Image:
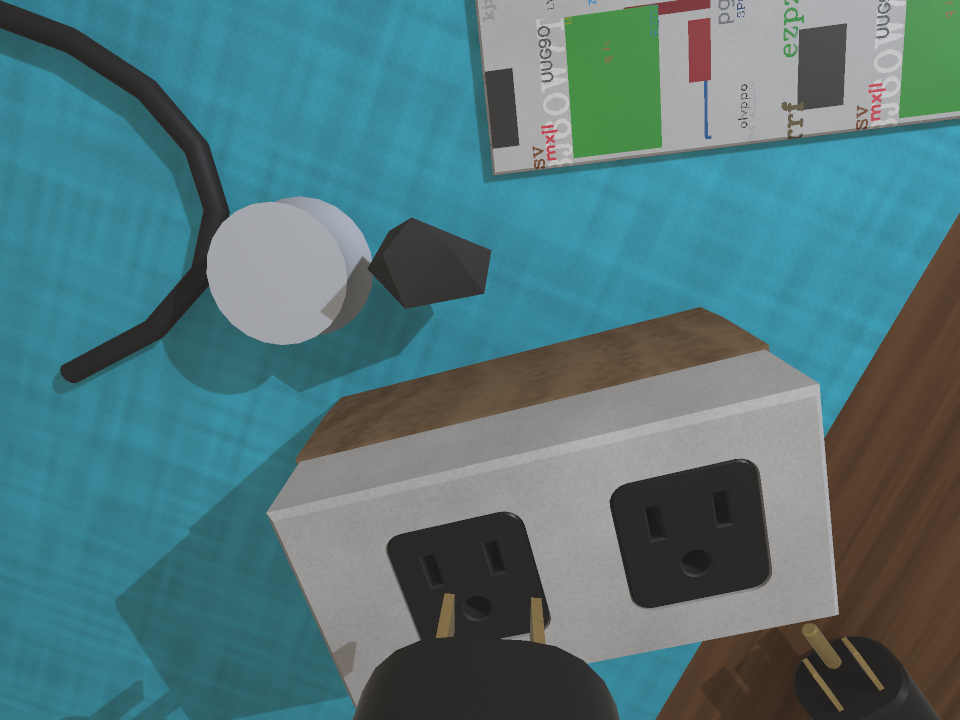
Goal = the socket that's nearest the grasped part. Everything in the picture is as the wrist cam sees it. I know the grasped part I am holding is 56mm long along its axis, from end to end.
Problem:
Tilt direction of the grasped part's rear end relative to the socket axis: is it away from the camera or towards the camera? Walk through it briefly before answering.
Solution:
Tip at (491, 644)
10 mm back along its center line: (489, 695)
If it were straight, that would be at (492, 705)
The difference has a component of 8.4 px towards the camera
At about 5.69 px/mm, that's 8.4 / 5.69 = 1.5 mm
Its rear end leans asin(1.5 / 10) = 9° that way, so its tip points away from the camera
Final answer: towards
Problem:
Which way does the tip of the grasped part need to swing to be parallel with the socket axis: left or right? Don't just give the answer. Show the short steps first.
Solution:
Tip at (491, 644)
10 mm back along its center line: (489, 695)
If it were straight, that would be at (492, 705)
The difference has a component of 3.1 px left
At about 7.56 px/mm, that's 3.1 / 7.56 = 0.4 mm
Its rear end leans asin(0.4 / 10) = 2° that way, so its tip points right
Final answer: left
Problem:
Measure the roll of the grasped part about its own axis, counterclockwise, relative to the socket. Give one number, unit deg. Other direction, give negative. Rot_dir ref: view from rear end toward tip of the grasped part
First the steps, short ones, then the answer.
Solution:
Across its tip, its midline runs from (444, 642) to (539, 647)
Matched to the socket, that would run from (446, 653) to (537, 635)
So it's rolled about 16° clockwise
Final answer: -16
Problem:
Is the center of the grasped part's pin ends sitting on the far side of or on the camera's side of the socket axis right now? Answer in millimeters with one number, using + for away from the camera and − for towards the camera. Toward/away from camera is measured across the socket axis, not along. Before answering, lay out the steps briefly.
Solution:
Tip at (491, 644), socket at (470, 585)
Gap along the axis ≈ 25.6 mm
Pushed straight in, it lands at (491, 538)
Its miss has a component of 48.0 px towards the camera
Scale that way ≈ 4.23 px/mm
Offset = 48.0 / 4.23 = 11.3 mm
Final answer: -11.3
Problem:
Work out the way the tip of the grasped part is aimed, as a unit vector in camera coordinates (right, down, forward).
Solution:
[0.05, -0.17, 0.98]
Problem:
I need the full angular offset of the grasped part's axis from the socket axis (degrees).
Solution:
9 degrees
